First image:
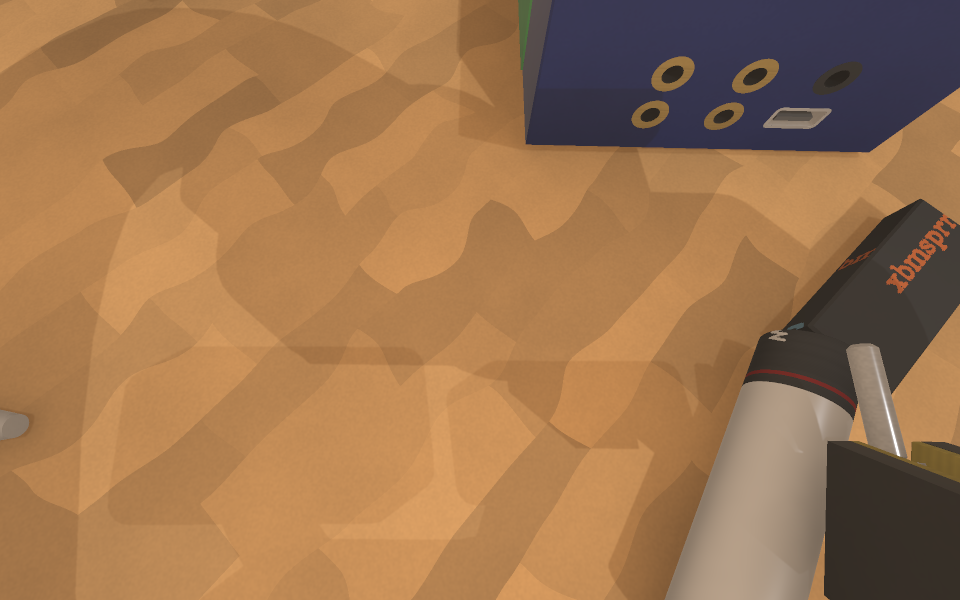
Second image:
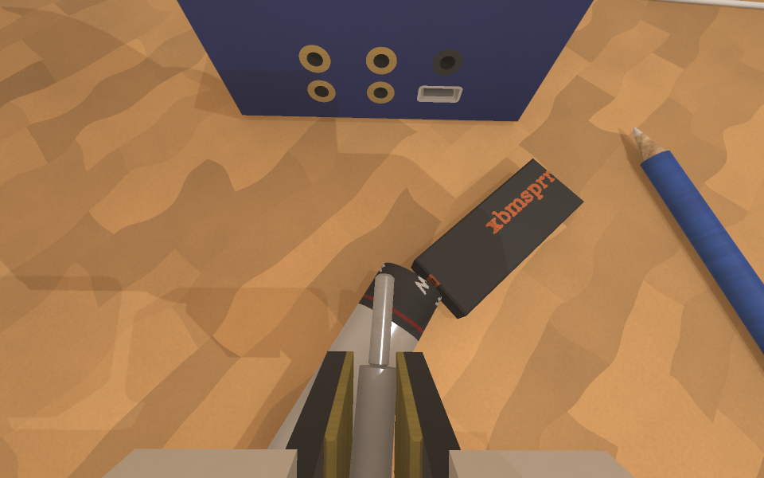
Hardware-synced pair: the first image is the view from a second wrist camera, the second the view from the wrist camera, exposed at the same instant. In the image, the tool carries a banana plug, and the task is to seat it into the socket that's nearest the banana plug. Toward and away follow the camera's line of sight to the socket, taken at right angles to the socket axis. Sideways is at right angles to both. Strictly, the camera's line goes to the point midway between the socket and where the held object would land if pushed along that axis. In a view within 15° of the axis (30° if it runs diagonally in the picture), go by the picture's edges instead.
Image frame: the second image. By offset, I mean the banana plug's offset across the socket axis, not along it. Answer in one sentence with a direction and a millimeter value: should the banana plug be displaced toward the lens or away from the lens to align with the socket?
It should be displaced 2.4 mm away from the lens.
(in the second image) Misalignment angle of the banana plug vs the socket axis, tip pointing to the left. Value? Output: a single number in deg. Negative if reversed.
-4
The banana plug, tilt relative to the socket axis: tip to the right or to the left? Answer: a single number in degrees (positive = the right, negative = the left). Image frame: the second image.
4
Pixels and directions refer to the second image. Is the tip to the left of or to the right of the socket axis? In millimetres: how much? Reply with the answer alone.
Right, 1.4 mm
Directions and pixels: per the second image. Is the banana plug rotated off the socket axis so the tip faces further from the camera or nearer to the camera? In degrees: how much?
Nearer, 1 degree
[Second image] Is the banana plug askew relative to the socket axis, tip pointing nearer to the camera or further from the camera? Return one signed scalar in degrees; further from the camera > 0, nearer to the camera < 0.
-1
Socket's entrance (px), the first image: [754, 76]
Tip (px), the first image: [861, 345]
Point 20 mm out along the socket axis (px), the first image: [776, 146]
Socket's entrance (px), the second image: [381, 61]
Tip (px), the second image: [385, 275]
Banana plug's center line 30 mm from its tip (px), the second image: [373, 438]
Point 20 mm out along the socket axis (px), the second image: [380, 116]
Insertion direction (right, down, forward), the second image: [0.01, -0.94, 0.34]
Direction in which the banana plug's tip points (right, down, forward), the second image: [0.07, -0.94, 0.32]
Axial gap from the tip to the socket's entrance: 63.7 mm
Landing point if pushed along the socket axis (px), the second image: [386, 53]
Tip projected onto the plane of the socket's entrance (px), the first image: [768, 67]
